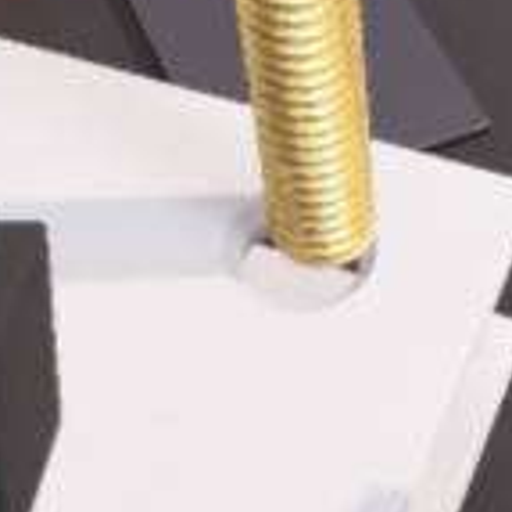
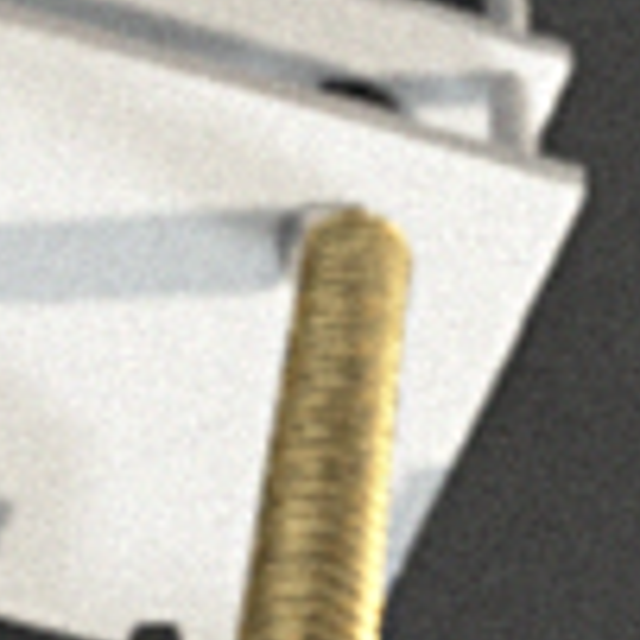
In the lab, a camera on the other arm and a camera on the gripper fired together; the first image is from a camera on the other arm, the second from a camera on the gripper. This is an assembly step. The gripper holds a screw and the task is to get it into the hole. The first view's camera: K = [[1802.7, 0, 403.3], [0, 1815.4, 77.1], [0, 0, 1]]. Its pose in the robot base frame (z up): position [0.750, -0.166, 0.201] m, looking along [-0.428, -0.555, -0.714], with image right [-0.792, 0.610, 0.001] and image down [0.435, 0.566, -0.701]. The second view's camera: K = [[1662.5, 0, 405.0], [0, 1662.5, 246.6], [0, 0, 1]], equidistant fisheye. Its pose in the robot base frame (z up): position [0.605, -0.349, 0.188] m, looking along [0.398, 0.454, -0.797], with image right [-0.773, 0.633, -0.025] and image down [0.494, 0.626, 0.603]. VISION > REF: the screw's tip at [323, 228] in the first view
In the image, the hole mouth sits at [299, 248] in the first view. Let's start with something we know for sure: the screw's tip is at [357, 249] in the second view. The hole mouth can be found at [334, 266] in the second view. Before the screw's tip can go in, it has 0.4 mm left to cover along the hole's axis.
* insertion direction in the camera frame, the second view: [0.02, -0.60, 0.80]
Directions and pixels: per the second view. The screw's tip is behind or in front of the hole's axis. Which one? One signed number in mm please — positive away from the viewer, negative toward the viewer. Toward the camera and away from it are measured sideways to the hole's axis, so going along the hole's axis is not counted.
-2.8
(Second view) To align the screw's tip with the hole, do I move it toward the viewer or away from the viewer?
away
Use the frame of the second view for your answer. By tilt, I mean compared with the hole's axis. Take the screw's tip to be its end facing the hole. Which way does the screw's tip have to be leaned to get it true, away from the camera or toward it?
Away
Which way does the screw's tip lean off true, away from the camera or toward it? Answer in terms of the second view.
Toward
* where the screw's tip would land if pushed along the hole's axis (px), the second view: [357, 247]
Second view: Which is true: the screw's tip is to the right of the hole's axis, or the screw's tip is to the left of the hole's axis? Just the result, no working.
right
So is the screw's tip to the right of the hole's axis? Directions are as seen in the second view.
yes
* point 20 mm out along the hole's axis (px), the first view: [291, 123]
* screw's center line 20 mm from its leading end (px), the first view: [309, 106]
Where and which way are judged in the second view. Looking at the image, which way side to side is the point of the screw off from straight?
Right
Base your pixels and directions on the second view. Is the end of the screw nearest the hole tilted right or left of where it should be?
right
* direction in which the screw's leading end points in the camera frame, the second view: [0.06, -0.62, 0.78]
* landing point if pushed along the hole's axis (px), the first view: [323, 230]
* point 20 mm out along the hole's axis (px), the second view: [322, 391]
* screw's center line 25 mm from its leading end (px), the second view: [334, 414]
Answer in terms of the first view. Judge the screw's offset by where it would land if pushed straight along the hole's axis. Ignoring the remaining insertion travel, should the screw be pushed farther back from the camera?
No.
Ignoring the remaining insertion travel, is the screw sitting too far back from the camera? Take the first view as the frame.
Yes.
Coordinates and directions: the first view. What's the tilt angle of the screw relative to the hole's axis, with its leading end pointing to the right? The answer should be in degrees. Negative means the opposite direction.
2
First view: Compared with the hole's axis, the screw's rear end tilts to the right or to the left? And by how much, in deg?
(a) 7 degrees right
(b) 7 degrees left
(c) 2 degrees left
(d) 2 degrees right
c
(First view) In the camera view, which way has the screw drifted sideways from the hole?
To the right
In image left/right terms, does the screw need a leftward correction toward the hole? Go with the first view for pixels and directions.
Yes
